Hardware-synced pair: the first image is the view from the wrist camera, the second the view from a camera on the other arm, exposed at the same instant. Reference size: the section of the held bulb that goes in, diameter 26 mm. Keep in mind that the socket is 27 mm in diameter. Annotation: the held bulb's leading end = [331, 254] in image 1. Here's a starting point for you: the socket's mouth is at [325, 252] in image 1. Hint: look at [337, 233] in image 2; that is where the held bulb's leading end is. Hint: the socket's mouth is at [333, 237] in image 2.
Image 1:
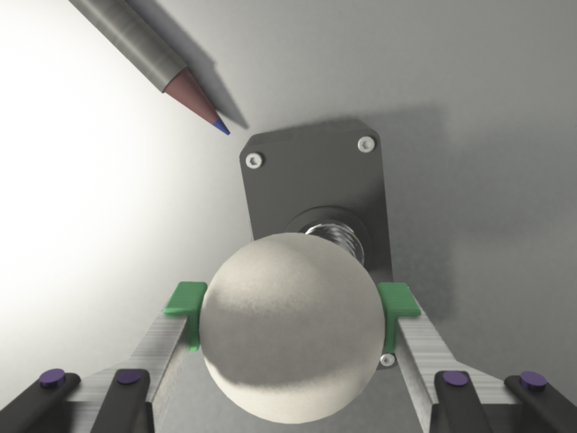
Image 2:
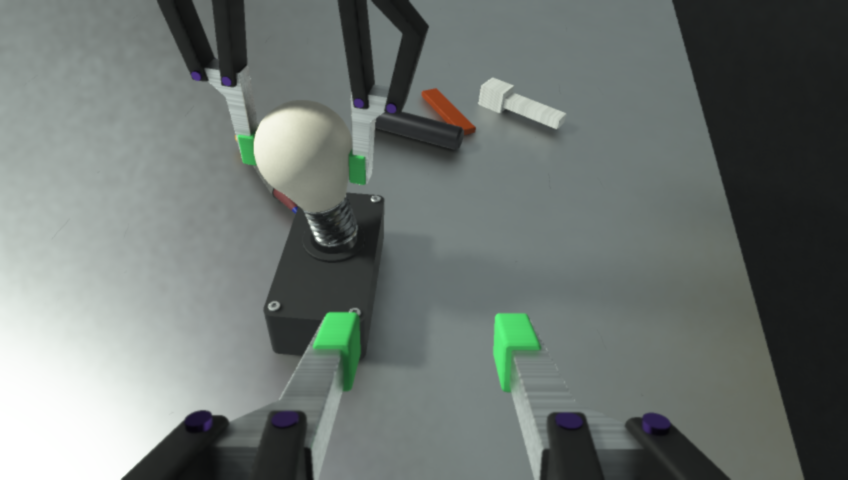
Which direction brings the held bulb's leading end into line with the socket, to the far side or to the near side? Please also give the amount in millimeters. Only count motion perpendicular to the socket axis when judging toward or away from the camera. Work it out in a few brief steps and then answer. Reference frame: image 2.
Image 2: leading end at [337, 233], socket at [333, 237]
Image 1: leading end at [331, 254], socket at [325, 252]
Let g be the gap along the axis, d the offset away from image 2's camera, and s the offset to the right in image 2
s ≈ 2.1 mm
In image 2 it looks 2.1 mm out along the axis: 0.72 g + 0.69 d = 2.1
In image 1 it looks 1.3 mm out along the axis: 0.37 g - 0.91 d - 0.16 s = 1.3
Solving: g = 3.3 mm, d = -0.4 mm
Final answer: Far side, 0.4 mm
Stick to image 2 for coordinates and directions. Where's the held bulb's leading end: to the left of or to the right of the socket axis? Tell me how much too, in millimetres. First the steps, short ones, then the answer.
Leading end at [337, 233], socket at [333, 237]
Gap along the axis ≈ 3.3 mm
Pushed straight in, it lands at [337, 237]
Its miss has a component of 3.7 px right
Scale that way ≈ 1.74 px/mm
Offset = 3.7 / 1.74 = 2.1 mm
Final answer: Right, 2.1 mm
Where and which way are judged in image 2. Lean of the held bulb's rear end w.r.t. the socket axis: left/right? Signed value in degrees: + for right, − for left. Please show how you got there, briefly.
Leading end at [337, 233]
50 mm back along its center line: [308, 160]
If it were straight, that would be at [332, 163]
The difference has a component of 23.8 px left
At about 1.97 px/mm, that's 23.8 / 1.97 = 12.1 mm
Its rear end leans asin(12.1 / 50) = 14° that way, so its leading end points right
Final answer: -14
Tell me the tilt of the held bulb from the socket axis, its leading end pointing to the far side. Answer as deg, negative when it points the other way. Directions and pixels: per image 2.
-7
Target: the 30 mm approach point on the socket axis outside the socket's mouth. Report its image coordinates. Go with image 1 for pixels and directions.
[331, 285]
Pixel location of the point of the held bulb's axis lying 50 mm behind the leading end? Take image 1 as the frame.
[298, 313]
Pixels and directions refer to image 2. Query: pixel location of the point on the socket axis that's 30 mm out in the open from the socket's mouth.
[331, 197]
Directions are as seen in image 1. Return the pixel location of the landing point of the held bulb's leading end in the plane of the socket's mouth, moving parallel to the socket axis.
[331, 251]
